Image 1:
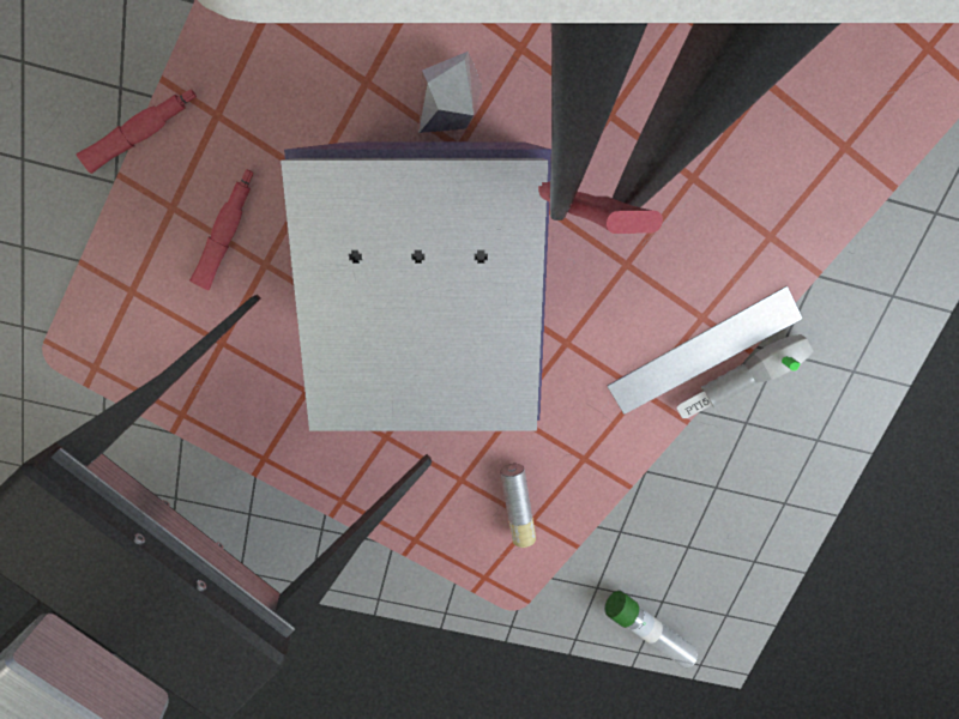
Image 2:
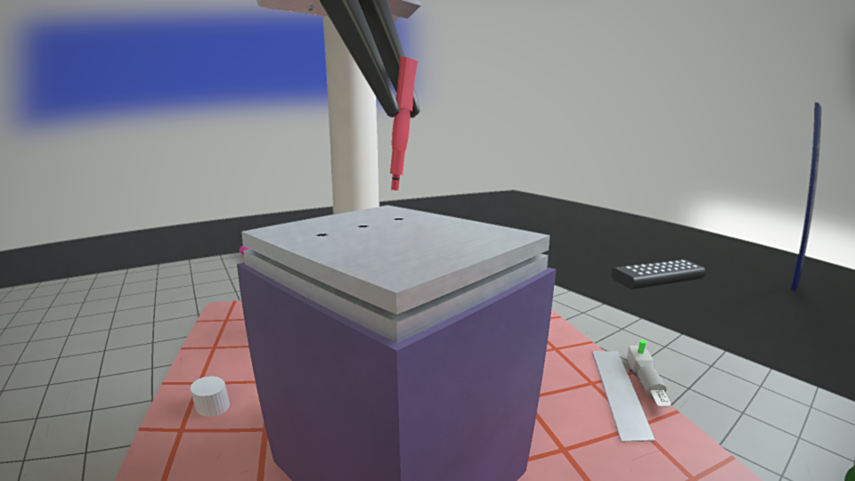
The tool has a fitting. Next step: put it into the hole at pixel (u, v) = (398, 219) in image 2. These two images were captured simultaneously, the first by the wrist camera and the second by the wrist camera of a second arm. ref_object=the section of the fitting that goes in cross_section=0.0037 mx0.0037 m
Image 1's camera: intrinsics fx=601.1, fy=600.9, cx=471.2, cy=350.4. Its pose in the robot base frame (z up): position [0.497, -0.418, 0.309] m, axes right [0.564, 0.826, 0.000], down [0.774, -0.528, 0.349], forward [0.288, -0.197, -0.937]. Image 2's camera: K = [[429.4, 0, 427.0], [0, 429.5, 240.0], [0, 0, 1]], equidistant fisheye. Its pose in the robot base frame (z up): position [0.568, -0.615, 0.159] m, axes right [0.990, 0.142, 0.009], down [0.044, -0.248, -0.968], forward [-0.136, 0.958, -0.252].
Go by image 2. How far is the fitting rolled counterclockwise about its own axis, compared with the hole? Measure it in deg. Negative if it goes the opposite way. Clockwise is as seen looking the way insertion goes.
0

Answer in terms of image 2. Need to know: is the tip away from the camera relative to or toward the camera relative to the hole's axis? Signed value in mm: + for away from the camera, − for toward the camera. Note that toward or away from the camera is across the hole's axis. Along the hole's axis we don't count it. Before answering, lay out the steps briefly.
Tip at (394, 190), hole at (398, 219)
Gap along the axis ≈ 8.7 mm
Pushed straight in, it lands at (394, 207)
Its miss has a component of 11.5 px away from the camera
Scale that way ≈ 0.41 px/mm
Offset = 11.5 / 0.41 = 28.0 mm
Answer: 28.0

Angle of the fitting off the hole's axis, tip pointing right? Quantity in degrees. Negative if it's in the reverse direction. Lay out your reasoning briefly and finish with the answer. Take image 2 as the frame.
Tip at (394, 190)
50 mm back along its center line: (405, 90)
If it were straight, that would be at (394, 88)
The difference has a component of 10.8 px right
At about 2.06 px/mm, that's 10.8 / 2.06 = 5.2 mm
Its rear end leans asin(5.2 / 50) = 6° that way, so its tip points left
Answer: -6

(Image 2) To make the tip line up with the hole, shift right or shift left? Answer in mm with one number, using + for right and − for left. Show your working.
Tip at (394, 190), hole at (398, 219)
Gap along the axis ≈ 8.7 mm
Pushed straight in, it lands at (394, 207)
Its miss has a component of 3.8 px left
Scale that way ≈ 2.16 px/mm
Offset = 3.8 / 2.16 = 1.8 mm
Answer: 1.8

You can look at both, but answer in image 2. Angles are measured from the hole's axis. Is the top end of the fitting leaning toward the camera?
No

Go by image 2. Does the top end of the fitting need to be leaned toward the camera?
Yes
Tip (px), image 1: (544, 188)
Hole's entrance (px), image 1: (481, 256)
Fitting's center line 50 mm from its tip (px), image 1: (604, 211)
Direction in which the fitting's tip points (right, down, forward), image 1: [-0.14, -0.35, 0.93]
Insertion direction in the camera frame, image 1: [0.00, -0.35, 0.94]
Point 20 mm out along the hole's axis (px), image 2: (398, 172)
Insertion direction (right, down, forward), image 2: [-0.01, 0.97, 0.25]
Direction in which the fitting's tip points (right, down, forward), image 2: [-0.11, 0.98, 0.15]
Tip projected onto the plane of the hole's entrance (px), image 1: (541, 185)
